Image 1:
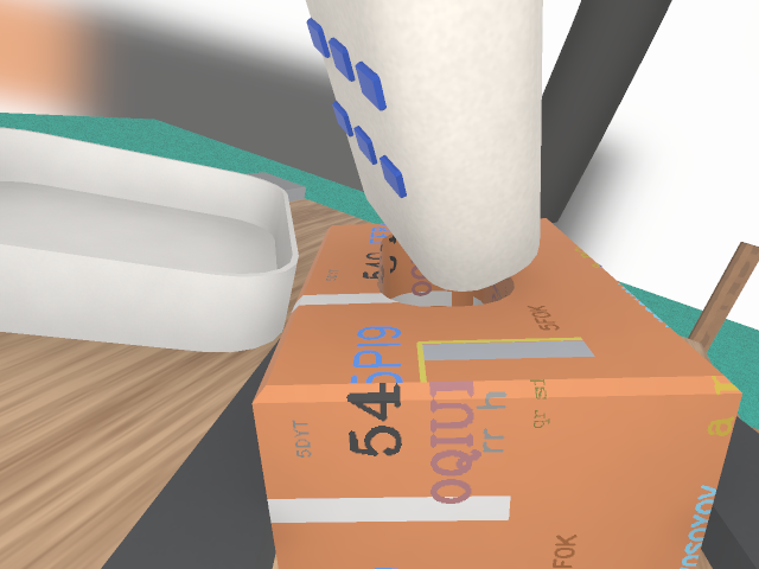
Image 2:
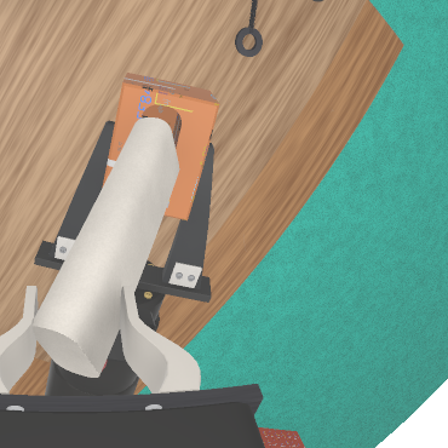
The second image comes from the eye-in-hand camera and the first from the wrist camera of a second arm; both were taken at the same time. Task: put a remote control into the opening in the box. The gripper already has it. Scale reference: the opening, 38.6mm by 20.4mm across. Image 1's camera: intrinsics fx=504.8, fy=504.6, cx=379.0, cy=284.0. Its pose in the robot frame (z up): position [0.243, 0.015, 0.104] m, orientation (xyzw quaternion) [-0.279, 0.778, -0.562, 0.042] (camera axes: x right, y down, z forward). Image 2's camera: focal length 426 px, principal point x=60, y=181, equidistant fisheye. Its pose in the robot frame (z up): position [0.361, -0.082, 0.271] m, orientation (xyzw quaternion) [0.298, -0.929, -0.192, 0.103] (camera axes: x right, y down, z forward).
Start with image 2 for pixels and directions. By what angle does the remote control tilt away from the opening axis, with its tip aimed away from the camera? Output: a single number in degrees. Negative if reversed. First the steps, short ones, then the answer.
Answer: Tip at x=157, y=148
50 mm back along its center line: x=124, y=227
If it were straight, that would be at x=157, y=189
The difference has a component of 43.8 px further from the camera
At about 2.33 px/mm, that's 43.8 / 2.33 = 18.8 mm
Its back end leans asin(18.8 / 50) = 22° that way, so its tip points nearer to the camera
Answer: -22
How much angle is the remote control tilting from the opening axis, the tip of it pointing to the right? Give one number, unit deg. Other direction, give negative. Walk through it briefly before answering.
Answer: Tip at x=157, y=148
50 mm back along its center line: x=124, y=227
If it were straight, that would be at x=157, y=189
The difference has a component of 34.5 px to the left
At about 2.58 px/mm, that's 34.5 / 2.58 = 13.4 mm
Its back end leans asin(13.4 / 50) = 16° that way, so its tip points to the right
Answer: +16
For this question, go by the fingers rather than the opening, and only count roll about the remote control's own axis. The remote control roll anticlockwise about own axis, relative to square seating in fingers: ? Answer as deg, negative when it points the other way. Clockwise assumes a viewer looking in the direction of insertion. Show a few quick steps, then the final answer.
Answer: Across its tip, its midline runs from x=139, y=148 to x=175, y=149
Square in the fingers, that would run from x=139, y=143 to x=175, y=154
So it's rolled about 21° anticlockwise
Answer: +21
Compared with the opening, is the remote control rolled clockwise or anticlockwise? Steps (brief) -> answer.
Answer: Across its tip, its midline runs from x=139, y=148 to x=175, y=149
Matched to the opening, that would run from x=139, y=143 to x=175, y=154
So it's rolled about 21° anticlockwise
Answer: anticlockwise
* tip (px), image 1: x=442, y=211
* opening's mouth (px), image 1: x=438, y=259
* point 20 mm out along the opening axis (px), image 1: x=439, y=138
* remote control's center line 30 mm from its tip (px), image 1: x=410, y=22
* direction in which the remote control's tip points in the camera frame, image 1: [0.22, 0.66, 0.72]
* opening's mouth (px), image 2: x=156, y=142
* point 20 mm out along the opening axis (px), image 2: x=156, y=155
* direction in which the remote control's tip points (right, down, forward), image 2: [0.41, -0.68, 0.60]
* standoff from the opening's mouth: 8.5 mm
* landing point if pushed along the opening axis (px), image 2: x=157, y=143
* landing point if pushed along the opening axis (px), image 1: x=442, y=260
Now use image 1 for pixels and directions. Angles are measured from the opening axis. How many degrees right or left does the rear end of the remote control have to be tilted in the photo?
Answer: 8° right.
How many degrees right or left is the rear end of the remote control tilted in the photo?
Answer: 8° left.
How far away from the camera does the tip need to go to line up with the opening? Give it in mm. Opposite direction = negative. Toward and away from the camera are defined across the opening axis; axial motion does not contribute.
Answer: +0.2
